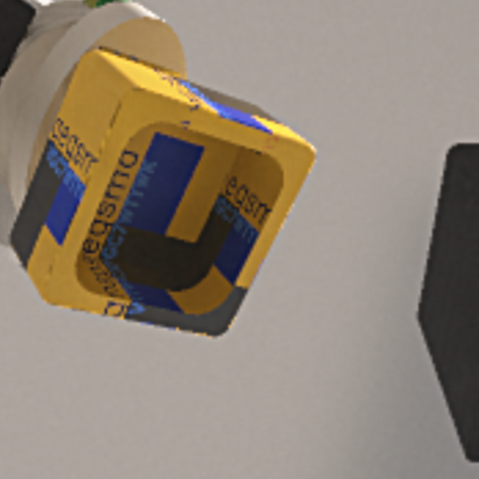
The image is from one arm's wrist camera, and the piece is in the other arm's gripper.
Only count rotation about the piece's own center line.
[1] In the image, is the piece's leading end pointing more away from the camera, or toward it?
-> toward
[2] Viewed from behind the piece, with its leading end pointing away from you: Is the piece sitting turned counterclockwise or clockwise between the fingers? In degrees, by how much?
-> clockwise, 15°
